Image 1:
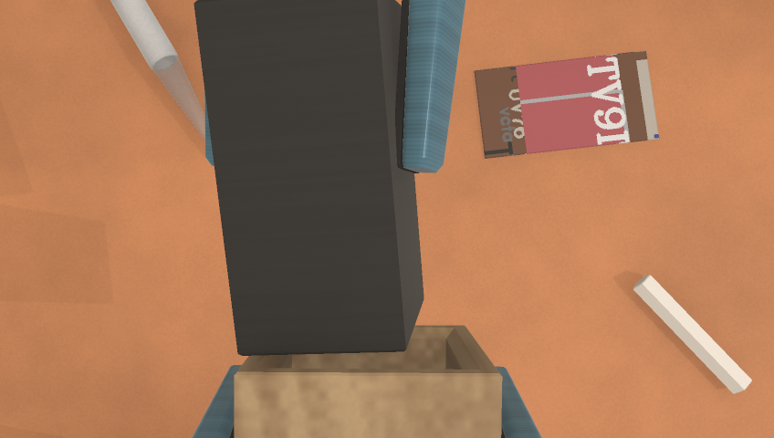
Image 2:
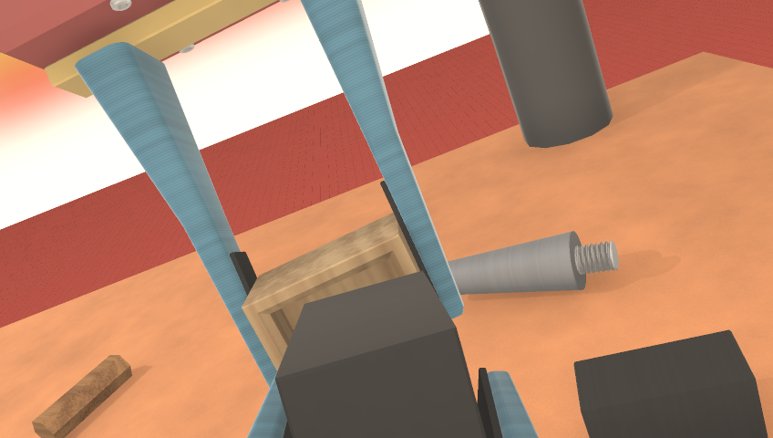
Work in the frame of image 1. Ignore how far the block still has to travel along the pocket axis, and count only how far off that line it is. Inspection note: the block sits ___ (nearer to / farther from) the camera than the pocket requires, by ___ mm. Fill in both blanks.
Farther from, 0.9 mm
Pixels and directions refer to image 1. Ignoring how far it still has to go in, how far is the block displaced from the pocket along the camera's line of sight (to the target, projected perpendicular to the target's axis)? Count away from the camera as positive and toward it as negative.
+0.9 mm
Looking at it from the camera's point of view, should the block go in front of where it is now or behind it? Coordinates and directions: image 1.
front
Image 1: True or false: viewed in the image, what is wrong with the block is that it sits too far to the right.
False
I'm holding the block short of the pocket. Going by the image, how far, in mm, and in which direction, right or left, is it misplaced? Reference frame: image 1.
5.6 mm, left
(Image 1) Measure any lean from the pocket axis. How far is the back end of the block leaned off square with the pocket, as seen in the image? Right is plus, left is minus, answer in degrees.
-5.8°
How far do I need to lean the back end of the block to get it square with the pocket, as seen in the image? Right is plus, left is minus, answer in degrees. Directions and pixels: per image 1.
5.8°
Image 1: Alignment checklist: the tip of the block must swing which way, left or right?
left
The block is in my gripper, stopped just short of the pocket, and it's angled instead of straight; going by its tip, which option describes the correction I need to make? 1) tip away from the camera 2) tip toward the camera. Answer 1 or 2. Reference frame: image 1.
2
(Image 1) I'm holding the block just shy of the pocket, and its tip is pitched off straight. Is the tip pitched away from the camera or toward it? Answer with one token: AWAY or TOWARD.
AWAY
